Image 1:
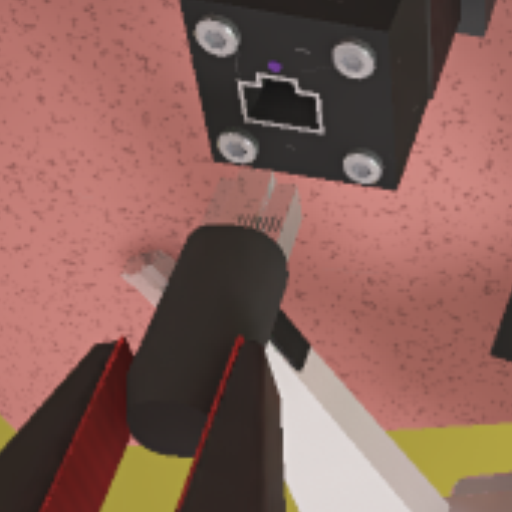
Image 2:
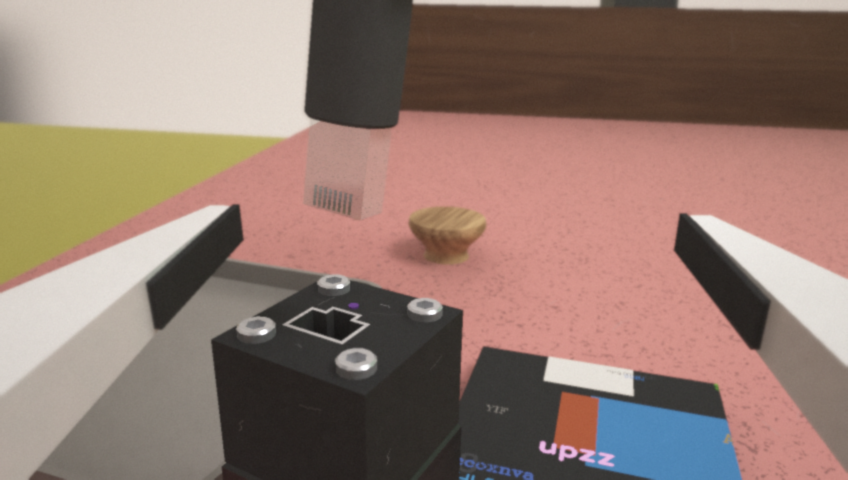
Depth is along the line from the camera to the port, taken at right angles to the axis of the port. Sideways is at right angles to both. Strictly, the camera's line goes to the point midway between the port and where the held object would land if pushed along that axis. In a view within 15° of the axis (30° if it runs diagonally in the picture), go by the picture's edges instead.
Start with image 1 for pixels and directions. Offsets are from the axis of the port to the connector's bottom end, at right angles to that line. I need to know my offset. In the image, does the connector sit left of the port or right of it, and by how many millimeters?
Right of it, 3.1 mm

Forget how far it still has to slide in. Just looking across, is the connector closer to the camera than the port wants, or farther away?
closer

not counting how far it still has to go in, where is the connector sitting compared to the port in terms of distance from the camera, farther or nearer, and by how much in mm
nearer, 2.4 mm

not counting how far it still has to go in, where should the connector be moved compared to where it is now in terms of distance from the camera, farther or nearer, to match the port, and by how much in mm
farther, 2.4 mm

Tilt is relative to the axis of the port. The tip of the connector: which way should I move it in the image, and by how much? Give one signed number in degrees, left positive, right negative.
-2°

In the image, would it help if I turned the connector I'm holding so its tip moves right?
Yes

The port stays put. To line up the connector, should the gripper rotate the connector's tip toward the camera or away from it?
Rotate the tip 7° toward the camera.

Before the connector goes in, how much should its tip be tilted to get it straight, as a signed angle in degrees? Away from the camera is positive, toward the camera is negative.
-7°
